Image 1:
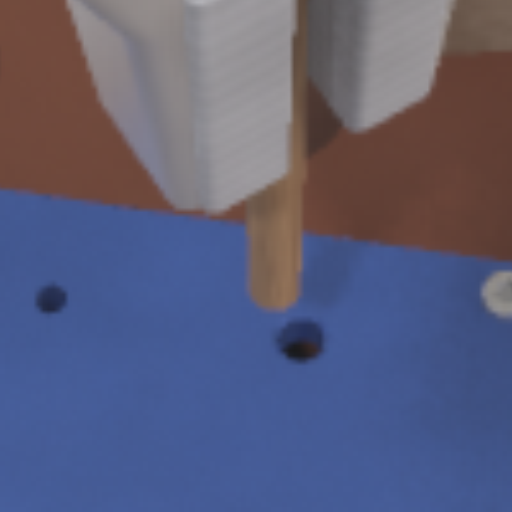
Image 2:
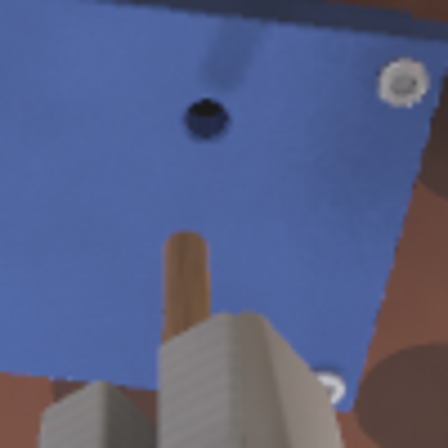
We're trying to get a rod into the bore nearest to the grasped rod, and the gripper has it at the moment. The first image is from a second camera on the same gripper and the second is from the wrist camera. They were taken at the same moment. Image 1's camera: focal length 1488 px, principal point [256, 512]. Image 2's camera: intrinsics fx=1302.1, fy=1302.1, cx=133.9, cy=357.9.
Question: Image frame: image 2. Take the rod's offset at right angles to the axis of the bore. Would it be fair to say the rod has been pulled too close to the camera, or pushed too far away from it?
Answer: pushed

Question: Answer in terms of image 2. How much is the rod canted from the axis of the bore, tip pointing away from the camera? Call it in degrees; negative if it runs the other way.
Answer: 1

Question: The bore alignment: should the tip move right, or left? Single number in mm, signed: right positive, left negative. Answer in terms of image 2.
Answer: 2.1

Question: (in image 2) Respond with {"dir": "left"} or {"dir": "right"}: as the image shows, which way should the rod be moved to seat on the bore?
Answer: {"dir": "right"}
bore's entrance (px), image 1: [300, 337]
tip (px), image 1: [274, 288]
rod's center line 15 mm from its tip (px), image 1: [274, 211]
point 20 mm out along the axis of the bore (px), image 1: [298, 254]
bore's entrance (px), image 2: [205, 121]
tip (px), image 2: [185, 249]
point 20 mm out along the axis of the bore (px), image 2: [204, 199]
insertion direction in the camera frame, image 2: [0.05, -0.62, 0.78]
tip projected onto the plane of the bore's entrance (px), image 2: [189, 158]
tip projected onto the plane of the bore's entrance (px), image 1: [280, 378]
